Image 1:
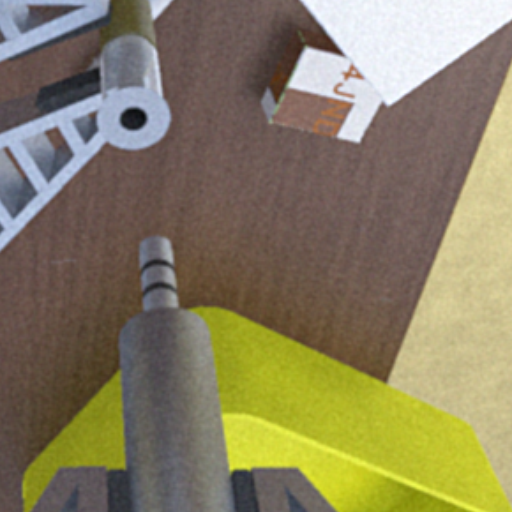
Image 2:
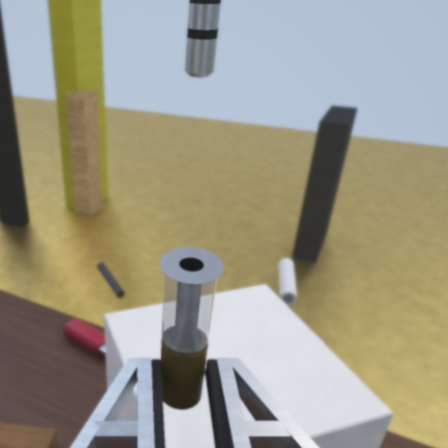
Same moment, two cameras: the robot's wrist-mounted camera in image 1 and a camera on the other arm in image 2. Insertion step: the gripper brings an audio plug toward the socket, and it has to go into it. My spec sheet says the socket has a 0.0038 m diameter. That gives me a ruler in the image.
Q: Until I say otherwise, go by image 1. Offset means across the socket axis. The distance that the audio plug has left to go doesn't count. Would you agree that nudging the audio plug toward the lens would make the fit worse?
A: Yes

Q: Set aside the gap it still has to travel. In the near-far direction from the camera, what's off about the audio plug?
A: It's too near the camera.

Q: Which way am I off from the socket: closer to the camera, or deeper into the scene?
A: Closer to the camera.

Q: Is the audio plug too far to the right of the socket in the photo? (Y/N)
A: Y

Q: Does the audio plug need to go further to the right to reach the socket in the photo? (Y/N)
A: N
